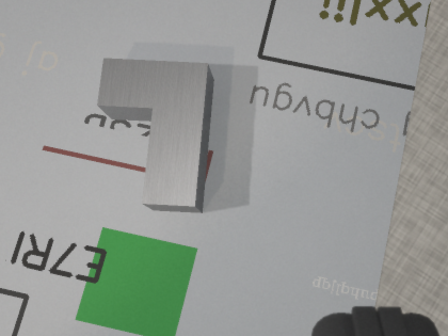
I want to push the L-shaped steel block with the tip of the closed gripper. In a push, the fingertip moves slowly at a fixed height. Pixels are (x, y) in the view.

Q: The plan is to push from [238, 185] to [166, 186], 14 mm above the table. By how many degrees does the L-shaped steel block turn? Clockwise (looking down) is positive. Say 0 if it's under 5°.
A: 32
